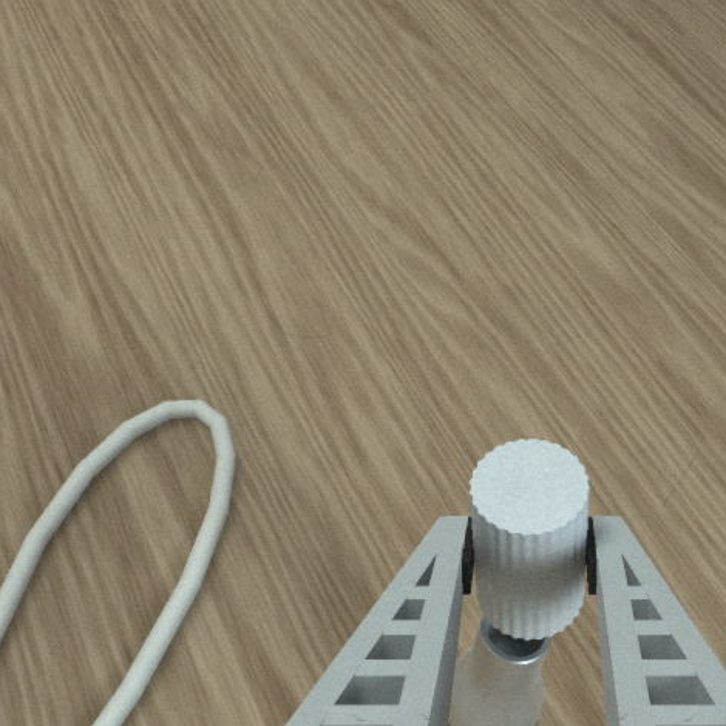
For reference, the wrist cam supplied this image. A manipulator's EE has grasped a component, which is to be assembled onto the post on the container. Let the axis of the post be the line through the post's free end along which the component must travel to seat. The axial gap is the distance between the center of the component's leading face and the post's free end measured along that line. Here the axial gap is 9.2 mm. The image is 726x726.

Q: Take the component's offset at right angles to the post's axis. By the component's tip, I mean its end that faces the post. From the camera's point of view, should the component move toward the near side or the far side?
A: Toward the near side.
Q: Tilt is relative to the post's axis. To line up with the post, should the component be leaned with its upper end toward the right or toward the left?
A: Its upper end should be leaned toward the right.
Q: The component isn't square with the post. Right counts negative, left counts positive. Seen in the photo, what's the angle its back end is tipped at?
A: 11.0°
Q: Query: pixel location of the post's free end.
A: x=516, y=629
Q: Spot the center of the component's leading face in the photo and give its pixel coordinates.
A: x=530, y=591
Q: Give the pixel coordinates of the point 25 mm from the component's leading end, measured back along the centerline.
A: x=529, y=489
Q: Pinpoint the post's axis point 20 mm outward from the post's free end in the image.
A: x=541, y=557
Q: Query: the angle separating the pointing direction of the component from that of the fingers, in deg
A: 60.0°
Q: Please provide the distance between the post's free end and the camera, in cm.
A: 18.8 cm
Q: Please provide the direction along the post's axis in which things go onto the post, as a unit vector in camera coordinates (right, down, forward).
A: [-0.20, 0.74, 0.65]
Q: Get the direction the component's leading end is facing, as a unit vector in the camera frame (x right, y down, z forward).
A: [0.00, 0.75, 0.66]
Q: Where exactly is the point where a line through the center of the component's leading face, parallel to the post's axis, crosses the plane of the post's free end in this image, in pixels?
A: x=519, y=622
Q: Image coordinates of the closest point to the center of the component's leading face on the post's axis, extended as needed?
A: x=527, y=597
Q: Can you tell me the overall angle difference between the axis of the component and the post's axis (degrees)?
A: 11.3°
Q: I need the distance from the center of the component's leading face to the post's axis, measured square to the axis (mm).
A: 1.3 mm
